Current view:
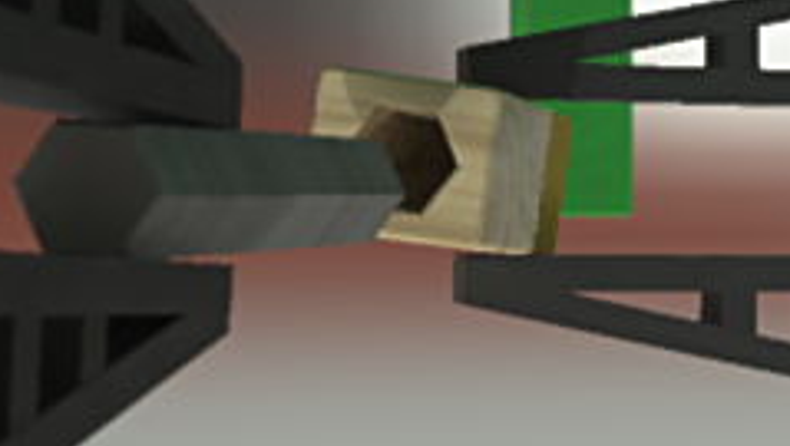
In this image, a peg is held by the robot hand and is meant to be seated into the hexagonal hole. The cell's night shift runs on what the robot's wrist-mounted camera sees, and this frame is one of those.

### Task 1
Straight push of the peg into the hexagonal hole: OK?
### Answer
No. Swing the peg's back end 3° toward the top of the picture, pivoting on its leading end. Twist it 2° clockwise, as seen from its back end. Move the peg 2.1 mm to the right and 3.0 mm toward the top of the picture. Then slide it straight in.

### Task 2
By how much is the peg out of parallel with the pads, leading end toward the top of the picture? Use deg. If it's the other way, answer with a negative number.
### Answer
3

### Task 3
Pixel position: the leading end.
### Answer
[348, 188]

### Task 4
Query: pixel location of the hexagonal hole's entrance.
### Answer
[399, 157]

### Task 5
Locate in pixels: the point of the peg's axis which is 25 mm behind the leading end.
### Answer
[242, 189]

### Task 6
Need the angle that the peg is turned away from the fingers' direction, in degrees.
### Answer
3°

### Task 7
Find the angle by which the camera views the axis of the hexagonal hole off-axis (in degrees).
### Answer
14°

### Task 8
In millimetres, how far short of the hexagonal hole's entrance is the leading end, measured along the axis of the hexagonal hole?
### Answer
Hard to tell when looking along the axis: roughly 0 to 14 mm. A look from the side would settle it.

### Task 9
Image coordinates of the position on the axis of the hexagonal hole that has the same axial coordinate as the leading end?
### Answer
[375, 151]

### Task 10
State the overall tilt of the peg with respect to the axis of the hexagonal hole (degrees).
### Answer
3°
